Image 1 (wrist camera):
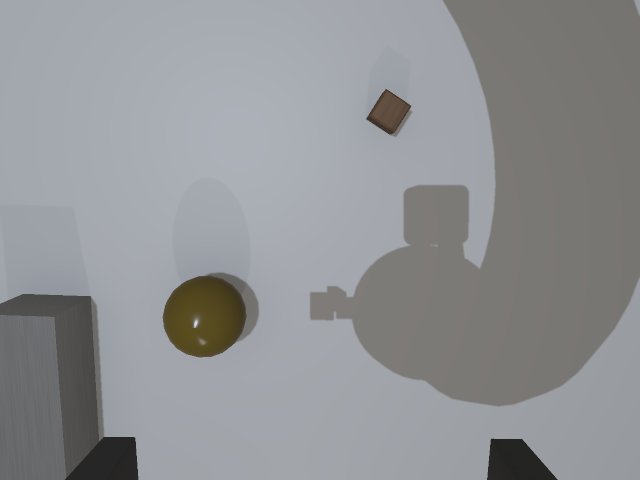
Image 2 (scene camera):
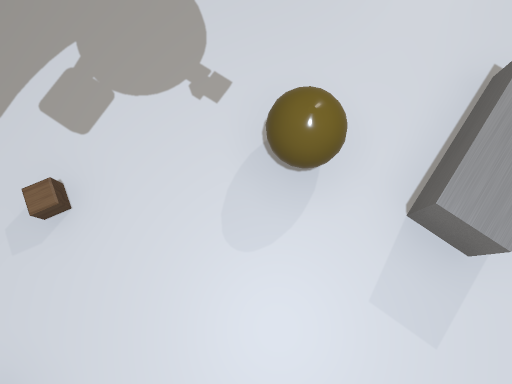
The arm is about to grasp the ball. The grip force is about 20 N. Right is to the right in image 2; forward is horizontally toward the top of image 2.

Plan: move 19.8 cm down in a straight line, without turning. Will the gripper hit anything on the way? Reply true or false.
false
